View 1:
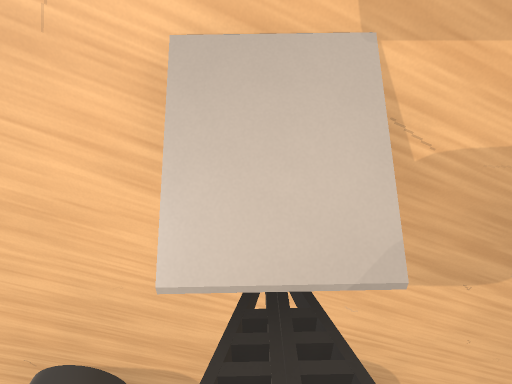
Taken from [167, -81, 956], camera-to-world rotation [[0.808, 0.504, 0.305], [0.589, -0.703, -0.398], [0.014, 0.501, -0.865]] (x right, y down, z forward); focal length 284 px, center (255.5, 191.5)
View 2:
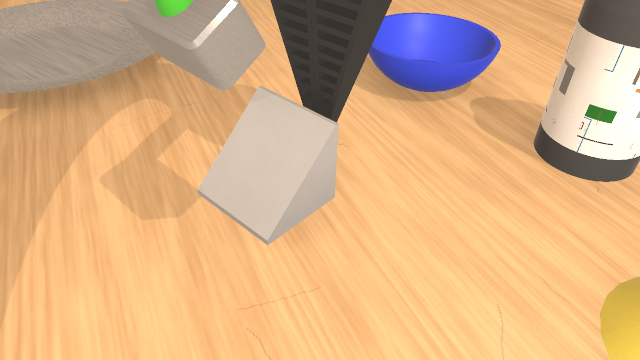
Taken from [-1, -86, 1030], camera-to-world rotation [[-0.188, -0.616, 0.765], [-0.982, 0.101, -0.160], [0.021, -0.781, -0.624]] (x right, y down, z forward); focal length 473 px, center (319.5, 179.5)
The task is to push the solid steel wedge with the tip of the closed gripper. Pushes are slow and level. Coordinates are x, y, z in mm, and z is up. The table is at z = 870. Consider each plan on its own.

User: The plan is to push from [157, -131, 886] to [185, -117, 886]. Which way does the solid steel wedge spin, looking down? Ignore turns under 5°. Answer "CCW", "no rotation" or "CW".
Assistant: CCW

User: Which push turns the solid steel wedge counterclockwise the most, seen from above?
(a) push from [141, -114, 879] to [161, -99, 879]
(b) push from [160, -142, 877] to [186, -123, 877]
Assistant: (b)

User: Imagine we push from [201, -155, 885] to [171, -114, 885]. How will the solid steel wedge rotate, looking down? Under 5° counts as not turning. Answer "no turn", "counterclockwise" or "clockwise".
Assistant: clockwise

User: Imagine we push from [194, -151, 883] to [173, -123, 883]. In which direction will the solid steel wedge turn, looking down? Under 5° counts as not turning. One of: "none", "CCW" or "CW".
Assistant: CW

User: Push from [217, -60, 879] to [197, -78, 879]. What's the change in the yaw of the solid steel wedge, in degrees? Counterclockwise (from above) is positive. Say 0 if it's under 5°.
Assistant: 10

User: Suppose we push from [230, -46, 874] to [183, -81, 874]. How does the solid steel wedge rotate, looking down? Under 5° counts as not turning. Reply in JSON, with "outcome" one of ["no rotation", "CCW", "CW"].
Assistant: {"outcome": "CCW"}
